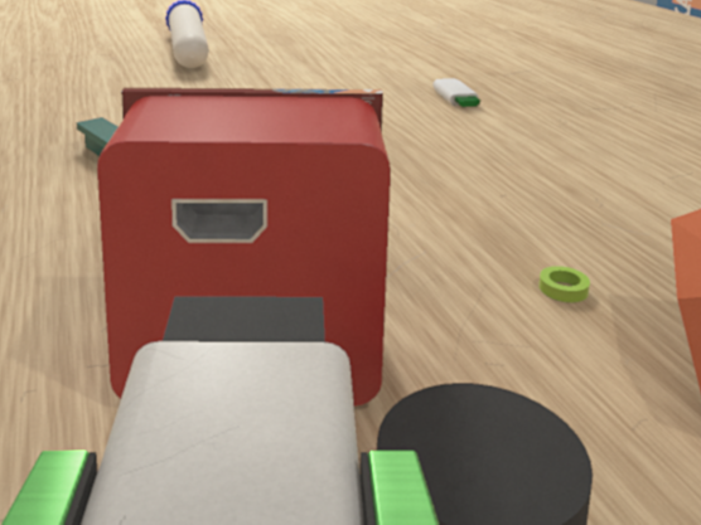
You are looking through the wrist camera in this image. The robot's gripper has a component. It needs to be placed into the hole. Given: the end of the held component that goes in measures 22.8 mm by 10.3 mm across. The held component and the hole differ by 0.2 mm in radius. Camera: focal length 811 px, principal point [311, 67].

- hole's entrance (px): [219, 221]
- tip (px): [249, 325]
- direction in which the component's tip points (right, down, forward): [-0.01, -0.27, 0.96]
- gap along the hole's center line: 86.6 mm
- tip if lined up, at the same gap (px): [169, 457]
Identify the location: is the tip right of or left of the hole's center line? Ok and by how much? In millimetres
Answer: right, 9.1 mm
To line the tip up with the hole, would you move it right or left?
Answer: left
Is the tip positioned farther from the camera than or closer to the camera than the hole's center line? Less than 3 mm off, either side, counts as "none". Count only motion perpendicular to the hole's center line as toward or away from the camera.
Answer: closer
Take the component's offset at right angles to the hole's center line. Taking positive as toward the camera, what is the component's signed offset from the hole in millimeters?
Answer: +26.6 mm
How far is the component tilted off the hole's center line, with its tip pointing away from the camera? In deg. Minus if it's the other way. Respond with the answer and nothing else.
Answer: -0.3
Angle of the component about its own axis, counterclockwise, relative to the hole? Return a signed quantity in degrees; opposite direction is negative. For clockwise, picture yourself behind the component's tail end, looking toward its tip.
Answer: 0.0
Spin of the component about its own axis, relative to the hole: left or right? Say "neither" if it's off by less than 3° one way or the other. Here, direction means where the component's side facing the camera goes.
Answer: neither
